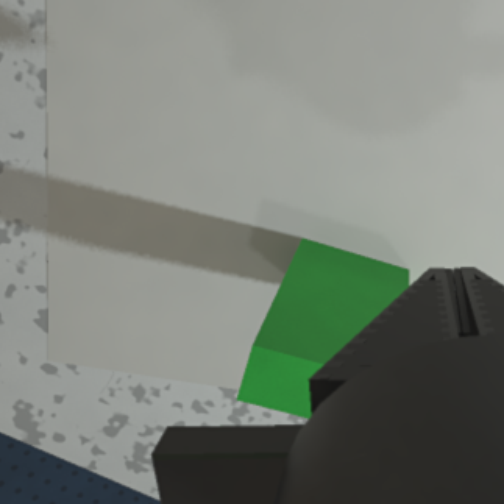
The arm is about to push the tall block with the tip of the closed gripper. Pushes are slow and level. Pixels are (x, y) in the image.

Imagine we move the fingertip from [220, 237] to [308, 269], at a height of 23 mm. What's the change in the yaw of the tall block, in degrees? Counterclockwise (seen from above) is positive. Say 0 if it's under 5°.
-28
